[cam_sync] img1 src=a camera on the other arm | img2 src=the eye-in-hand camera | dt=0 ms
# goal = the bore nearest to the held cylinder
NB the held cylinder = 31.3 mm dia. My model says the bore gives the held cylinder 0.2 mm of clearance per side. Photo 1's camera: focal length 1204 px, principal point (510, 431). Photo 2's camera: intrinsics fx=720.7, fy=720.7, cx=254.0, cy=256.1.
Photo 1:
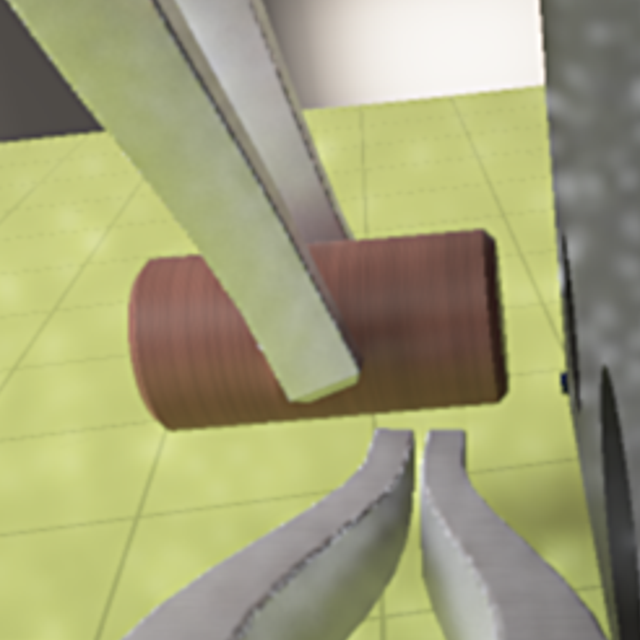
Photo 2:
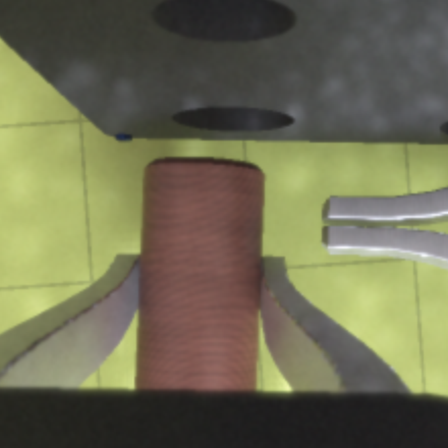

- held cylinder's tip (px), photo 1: (502, 315)
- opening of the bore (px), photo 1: (571, 324)
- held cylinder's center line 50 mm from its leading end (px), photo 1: (222, 340)
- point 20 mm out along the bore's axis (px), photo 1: (455, 335)
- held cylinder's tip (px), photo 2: (205, 164)
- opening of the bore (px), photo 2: (233, 120)
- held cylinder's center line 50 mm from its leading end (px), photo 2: (197, 358)
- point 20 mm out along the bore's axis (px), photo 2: (232, 197)
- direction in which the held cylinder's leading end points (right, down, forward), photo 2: [0.04, -1.00, 0.01]
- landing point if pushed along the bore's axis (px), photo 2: (205, 119)
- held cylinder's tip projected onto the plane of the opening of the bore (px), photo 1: (568, 309)
